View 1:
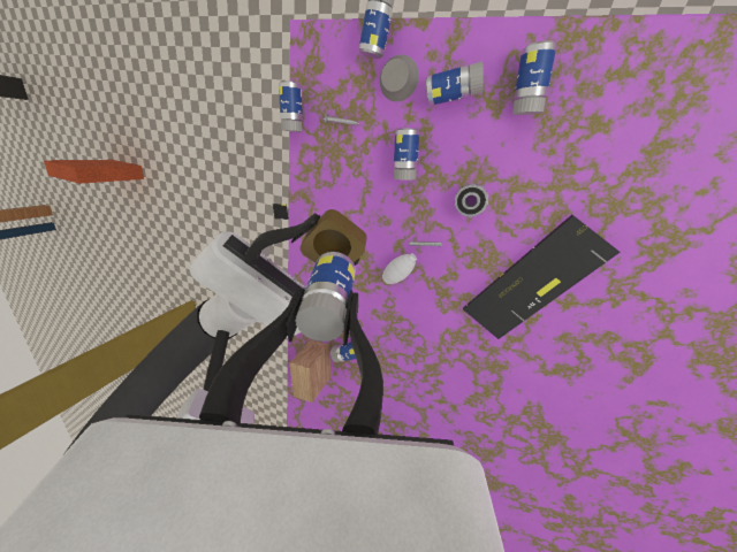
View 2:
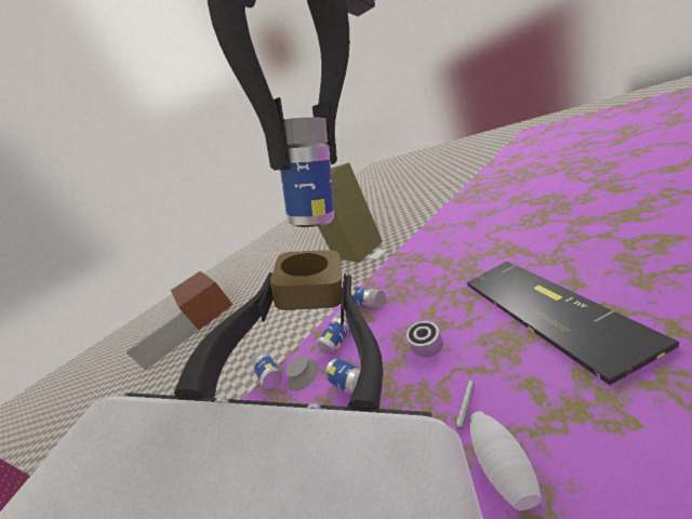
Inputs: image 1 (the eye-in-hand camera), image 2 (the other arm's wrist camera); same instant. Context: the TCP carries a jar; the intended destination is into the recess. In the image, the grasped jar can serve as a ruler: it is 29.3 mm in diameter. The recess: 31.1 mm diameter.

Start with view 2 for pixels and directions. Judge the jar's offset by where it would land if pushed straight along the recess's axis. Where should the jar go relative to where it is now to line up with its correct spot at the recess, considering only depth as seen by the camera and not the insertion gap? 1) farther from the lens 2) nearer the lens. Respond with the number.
2

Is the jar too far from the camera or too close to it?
Too far from the camera, by 5 mm.

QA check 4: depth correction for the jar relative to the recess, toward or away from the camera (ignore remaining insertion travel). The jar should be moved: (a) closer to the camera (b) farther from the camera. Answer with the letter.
a

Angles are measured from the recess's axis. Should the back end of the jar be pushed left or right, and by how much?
Right, 2°

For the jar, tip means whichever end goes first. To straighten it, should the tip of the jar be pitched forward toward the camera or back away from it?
The tip should be pitched back away from the camera.

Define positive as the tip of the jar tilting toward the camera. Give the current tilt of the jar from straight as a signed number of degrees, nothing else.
5

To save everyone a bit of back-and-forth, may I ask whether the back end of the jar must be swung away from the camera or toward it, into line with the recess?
Toward

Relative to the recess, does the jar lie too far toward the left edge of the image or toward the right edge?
It lies too far toward the right edge.
